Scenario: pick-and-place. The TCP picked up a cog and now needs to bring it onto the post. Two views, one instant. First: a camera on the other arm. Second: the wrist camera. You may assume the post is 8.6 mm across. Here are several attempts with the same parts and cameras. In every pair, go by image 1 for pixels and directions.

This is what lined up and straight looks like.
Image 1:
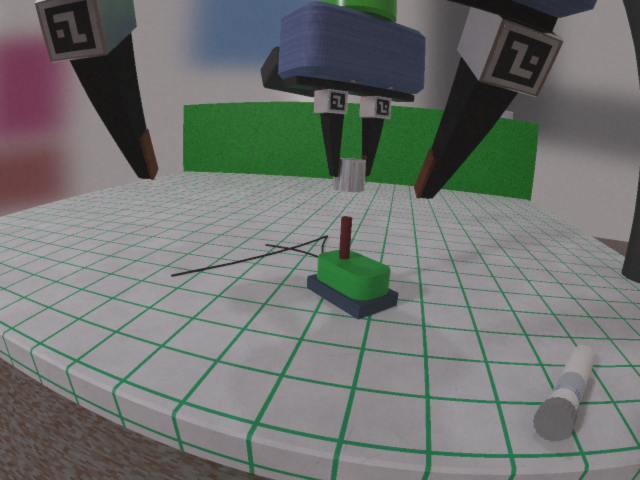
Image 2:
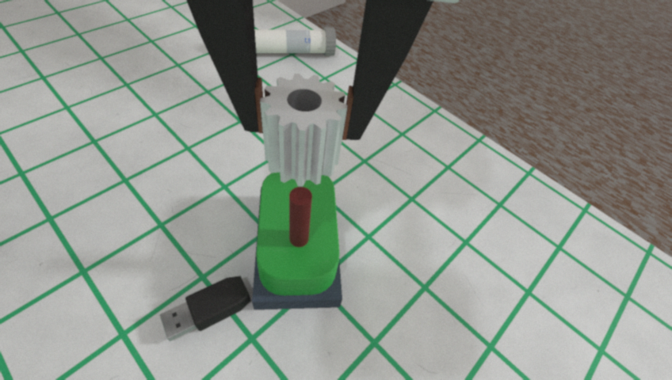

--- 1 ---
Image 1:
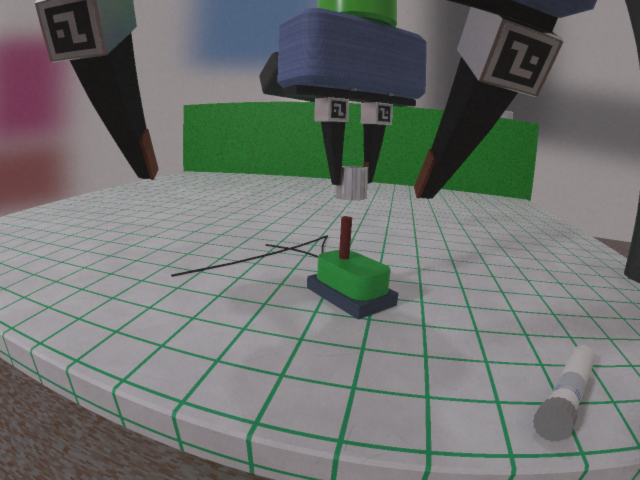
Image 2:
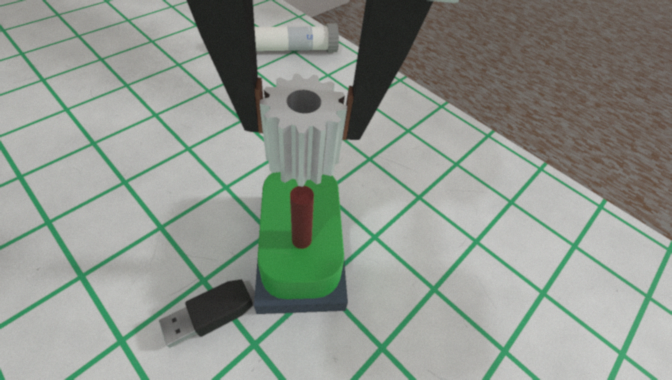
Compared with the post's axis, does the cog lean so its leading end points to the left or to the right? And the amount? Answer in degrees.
Right, 2.0 degrees
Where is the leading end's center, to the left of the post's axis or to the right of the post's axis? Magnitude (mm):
Right, 2.4 mm
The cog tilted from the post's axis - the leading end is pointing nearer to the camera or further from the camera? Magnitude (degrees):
Nearer, 1.3 degrees
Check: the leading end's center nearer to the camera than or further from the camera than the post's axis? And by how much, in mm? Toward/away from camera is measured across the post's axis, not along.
Nearer, 3.1 mm
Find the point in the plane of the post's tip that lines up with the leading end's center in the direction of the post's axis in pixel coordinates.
[349, 218]
